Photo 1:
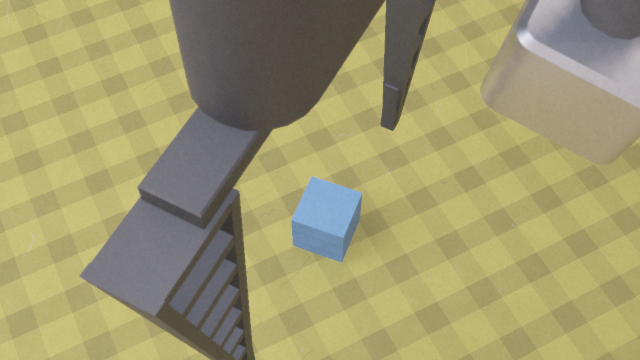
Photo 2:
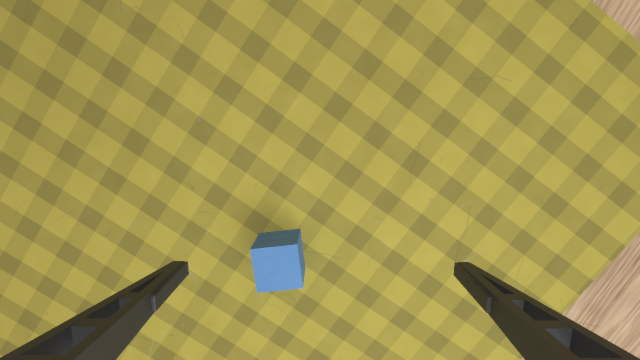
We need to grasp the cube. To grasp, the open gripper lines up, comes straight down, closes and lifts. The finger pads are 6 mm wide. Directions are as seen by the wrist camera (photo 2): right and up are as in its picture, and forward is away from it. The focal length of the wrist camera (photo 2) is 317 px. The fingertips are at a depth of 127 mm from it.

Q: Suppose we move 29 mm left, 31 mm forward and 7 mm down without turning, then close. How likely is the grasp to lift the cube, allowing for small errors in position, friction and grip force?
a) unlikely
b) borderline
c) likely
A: c
